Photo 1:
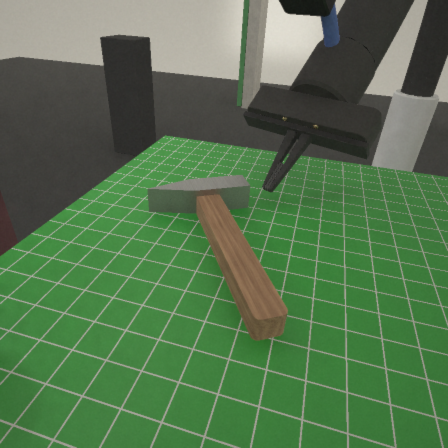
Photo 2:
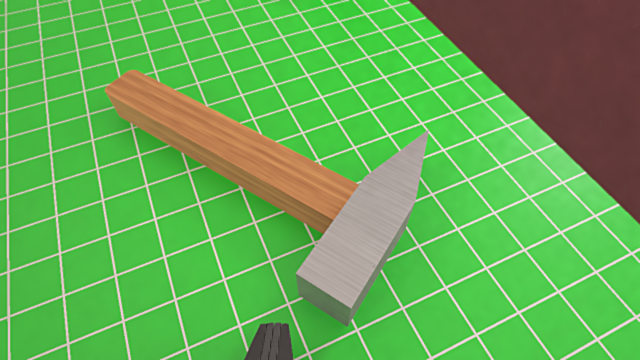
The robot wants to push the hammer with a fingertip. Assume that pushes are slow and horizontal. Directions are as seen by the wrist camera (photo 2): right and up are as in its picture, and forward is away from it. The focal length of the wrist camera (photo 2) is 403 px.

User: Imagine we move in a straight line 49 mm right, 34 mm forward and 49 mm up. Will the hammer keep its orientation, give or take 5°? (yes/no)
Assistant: no
